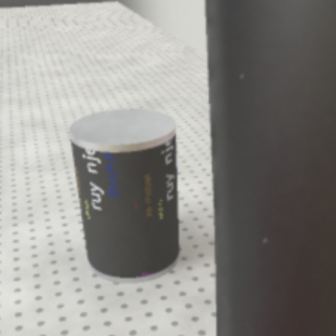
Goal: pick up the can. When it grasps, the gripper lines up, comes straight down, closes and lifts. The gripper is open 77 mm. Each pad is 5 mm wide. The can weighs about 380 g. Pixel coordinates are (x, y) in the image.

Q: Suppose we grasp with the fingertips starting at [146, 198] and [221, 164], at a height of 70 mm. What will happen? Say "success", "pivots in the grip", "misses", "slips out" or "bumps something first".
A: bumps something first
